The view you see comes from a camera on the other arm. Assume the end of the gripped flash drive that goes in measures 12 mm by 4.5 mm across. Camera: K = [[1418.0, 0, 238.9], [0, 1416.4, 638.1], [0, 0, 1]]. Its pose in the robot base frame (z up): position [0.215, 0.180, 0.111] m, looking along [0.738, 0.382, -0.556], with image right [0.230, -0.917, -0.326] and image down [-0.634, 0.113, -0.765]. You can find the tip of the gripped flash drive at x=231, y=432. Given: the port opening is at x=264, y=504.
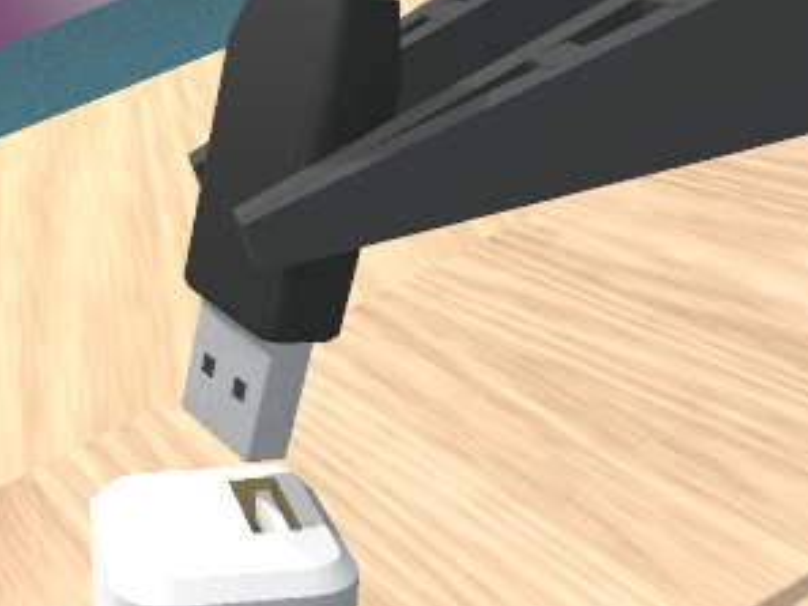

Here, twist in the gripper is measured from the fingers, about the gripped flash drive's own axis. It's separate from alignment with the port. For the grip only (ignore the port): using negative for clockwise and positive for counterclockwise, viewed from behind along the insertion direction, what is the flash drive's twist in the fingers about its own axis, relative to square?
21.5°

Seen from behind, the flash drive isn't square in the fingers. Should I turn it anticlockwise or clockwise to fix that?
clockwise

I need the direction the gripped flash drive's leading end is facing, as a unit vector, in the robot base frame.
[-0.19, 0.48, -0.86]

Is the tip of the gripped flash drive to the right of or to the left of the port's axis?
left

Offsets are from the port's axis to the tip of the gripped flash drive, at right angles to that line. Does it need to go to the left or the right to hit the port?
right

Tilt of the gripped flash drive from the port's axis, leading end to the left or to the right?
left

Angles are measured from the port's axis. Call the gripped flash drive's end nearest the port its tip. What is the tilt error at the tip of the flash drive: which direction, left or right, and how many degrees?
Left, 10.6°

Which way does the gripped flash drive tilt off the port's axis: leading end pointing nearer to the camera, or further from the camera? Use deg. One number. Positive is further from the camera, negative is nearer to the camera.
+1.1

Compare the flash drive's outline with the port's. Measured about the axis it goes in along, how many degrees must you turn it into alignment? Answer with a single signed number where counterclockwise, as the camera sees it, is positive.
-21.2 degrees

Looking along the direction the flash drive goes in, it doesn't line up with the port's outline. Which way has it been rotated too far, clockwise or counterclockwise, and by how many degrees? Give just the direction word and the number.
counterclockwise 21.2

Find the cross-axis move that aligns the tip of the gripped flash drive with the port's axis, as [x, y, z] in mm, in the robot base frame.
[1.1, -2.8, -1.1]

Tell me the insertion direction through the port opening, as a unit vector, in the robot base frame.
[-0.17, 0.31, -0.94]
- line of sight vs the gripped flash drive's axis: 66.8 deg
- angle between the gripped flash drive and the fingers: 58.4 deg
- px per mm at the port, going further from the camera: 4.4
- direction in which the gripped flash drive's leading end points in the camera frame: [-0.20, 0.83, 0.52]
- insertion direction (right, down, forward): [-0.02, 0.86, 0.51]

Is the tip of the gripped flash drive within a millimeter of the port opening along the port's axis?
no
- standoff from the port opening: 7 mm
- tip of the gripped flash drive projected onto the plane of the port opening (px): x=230, y=505
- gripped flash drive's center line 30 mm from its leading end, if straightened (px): x=237, y=94
